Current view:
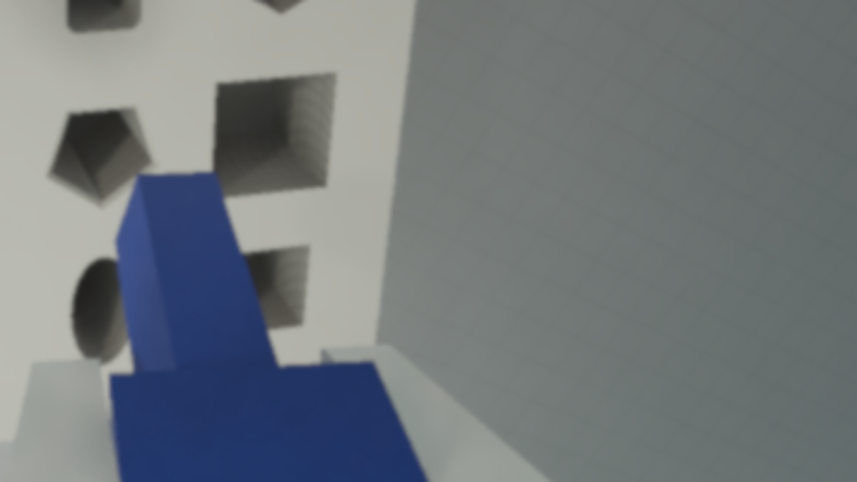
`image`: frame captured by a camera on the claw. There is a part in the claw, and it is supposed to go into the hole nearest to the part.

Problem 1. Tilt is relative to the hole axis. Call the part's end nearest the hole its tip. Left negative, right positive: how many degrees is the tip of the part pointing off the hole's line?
10°
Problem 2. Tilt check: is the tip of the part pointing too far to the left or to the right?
right
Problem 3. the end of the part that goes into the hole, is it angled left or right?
right
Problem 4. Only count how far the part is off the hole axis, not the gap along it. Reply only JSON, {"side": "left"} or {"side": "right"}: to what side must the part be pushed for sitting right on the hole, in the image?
{"side": "left"}
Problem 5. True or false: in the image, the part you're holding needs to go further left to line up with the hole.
True
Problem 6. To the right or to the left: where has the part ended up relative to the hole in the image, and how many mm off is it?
To the right, 1.5 mm
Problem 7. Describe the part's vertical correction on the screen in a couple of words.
Move it down
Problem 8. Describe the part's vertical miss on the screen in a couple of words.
Too far up
